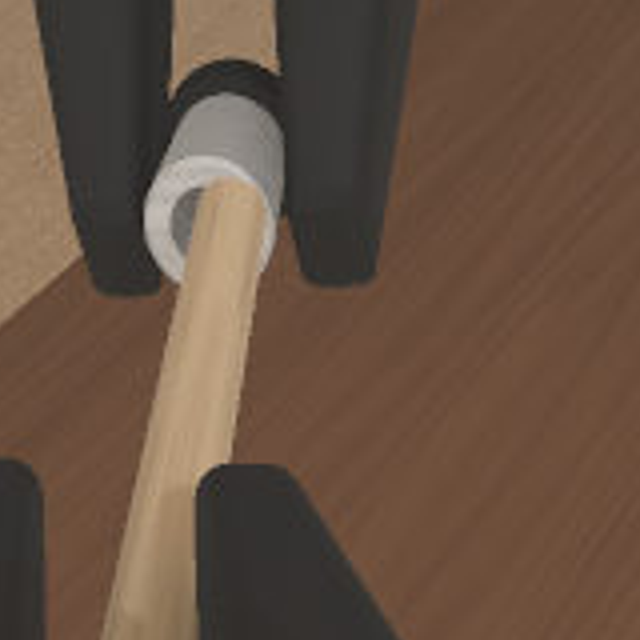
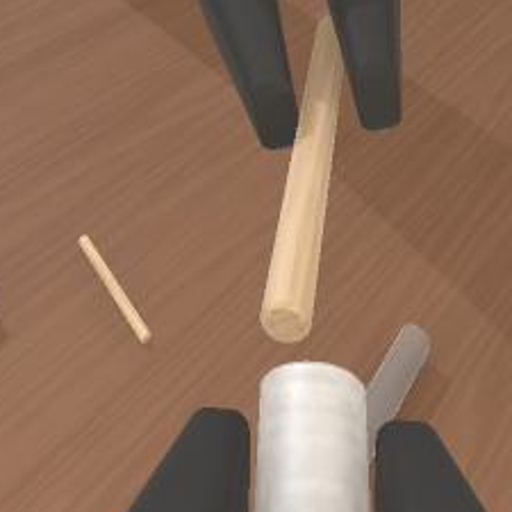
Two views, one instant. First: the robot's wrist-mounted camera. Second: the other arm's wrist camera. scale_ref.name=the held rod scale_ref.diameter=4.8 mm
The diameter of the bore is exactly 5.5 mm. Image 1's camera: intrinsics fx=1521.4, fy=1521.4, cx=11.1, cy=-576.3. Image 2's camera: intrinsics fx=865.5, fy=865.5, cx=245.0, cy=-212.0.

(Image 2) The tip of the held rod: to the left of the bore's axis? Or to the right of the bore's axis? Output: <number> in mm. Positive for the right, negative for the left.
-2.7
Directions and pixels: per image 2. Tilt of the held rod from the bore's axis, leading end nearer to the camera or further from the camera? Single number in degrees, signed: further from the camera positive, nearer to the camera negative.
-20
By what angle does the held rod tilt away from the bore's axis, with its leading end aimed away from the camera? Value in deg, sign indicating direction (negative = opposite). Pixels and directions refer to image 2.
-20
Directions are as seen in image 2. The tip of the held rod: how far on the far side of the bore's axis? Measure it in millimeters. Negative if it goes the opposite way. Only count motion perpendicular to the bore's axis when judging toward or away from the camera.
-2.5
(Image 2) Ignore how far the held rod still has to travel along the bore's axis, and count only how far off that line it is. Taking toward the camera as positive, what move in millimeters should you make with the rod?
-2.5 mm
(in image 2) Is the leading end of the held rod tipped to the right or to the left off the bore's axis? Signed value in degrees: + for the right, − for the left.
-6
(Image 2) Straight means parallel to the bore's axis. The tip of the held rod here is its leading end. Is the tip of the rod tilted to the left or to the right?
The tip is tilted to the left.
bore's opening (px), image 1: [207, 227]
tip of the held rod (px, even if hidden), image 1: [234, 203]
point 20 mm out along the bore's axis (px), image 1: [172, 341]
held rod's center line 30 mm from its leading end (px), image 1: [159, 600]
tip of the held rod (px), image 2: [284, 325]
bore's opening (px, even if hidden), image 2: [312, 384]
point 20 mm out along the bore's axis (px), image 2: [313, 180]
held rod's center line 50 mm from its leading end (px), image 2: [329, 50]
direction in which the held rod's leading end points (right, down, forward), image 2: [-0.18, 0.22, -0.96]
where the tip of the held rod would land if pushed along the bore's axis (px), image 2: [283, 369]
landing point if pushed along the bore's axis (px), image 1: [238, 187]
